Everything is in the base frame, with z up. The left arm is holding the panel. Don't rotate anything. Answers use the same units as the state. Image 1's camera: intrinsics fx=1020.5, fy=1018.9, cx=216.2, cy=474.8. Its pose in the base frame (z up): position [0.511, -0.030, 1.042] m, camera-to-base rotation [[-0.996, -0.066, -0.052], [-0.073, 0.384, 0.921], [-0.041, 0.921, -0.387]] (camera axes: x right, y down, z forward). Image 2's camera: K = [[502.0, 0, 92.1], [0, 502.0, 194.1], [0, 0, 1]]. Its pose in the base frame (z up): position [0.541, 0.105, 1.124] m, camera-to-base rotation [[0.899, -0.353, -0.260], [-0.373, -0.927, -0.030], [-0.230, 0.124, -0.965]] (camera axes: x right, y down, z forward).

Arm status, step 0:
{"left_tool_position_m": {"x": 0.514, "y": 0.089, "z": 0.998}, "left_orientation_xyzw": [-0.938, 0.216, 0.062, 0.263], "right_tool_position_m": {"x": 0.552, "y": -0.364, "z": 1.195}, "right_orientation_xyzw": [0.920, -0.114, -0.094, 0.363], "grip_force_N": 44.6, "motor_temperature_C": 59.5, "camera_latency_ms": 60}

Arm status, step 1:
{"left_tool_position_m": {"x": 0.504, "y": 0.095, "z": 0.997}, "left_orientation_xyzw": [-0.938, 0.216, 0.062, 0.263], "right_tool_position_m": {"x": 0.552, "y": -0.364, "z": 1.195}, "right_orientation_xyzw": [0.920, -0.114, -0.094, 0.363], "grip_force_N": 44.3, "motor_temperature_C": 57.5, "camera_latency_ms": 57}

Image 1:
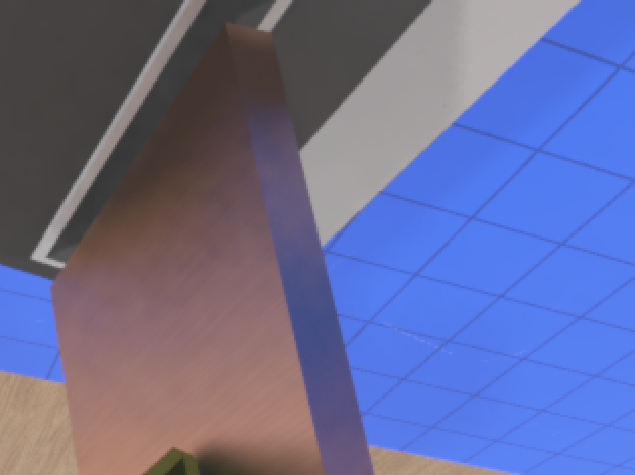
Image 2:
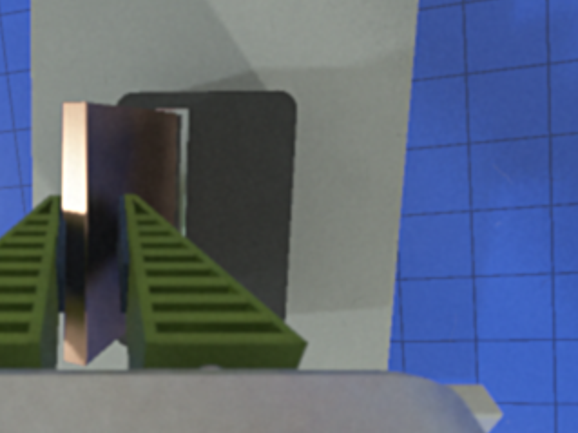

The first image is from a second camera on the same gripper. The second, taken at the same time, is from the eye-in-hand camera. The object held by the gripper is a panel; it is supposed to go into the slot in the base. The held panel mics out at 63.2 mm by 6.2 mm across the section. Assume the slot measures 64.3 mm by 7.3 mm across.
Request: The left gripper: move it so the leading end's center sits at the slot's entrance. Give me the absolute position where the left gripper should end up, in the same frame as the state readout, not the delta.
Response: {"x": 0.504, "y": 0.094, "z": 0.993}

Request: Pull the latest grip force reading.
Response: 44.3 N

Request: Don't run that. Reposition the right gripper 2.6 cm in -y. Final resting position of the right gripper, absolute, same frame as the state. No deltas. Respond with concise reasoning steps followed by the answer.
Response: Now at {"x": 0.552, "y": -0.364, "z": 1.195}
Move by {"x": 0.000, "y": -0.026, "z": 0.000}
x: 0.552 + 0.000 = 0.552
y: -0.364 - 0.026 = -0.390
z: 1.195 + 0.000 = 1.195
So: {"x": 0.552, "y": -0.390, "z": 1.195}
